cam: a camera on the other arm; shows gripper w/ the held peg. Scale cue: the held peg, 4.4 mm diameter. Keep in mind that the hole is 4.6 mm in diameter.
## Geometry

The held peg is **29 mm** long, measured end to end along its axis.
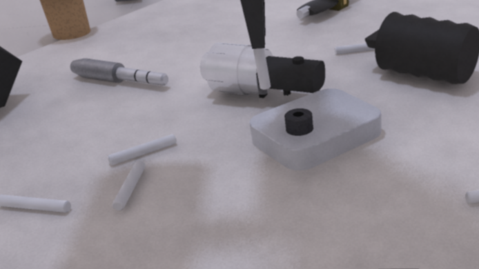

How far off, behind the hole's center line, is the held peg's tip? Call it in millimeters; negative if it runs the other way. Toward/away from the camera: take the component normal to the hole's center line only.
+10
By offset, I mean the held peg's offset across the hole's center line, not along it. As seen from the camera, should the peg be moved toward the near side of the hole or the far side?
near
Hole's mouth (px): (298, 114)
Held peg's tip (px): (265, 87)
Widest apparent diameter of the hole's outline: 11 px
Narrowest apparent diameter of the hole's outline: 5 px
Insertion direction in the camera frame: [0.04, 0.83, 0.56]
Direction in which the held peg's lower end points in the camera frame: [0.09, 0.82, 0.56]
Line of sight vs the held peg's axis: 65°
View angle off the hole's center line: 63°
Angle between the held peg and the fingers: 4°
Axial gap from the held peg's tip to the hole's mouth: 8 mm
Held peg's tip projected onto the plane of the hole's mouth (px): (267, 106)
